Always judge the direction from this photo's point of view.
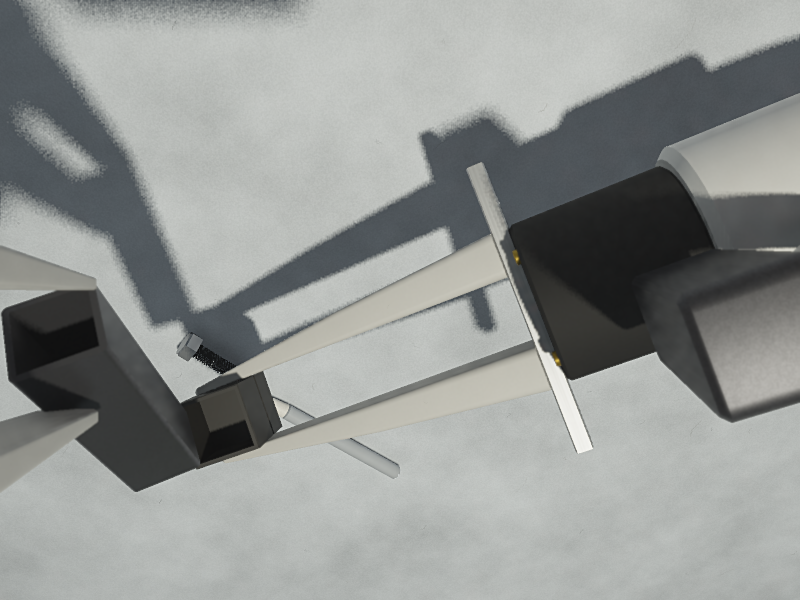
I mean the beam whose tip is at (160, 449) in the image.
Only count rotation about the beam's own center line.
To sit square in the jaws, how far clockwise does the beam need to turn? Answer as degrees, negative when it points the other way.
24

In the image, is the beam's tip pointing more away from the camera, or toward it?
away

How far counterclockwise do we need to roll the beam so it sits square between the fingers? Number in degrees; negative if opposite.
-24
